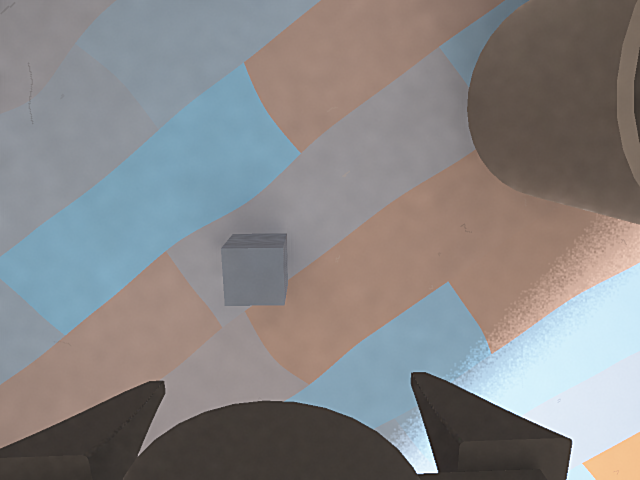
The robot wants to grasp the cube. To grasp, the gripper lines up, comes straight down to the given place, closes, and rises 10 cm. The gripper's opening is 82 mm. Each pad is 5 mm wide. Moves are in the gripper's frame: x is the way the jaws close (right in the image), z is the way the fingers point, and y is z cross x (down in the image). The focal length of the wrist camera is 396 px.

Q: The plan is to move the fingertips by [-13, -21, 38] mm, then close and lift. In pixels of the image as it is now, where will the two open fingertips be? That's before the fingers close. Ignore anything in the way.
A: [159, 286] and [358, 281]

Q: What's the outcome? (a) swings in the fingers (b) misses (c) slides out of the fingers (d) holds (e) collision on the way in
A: d
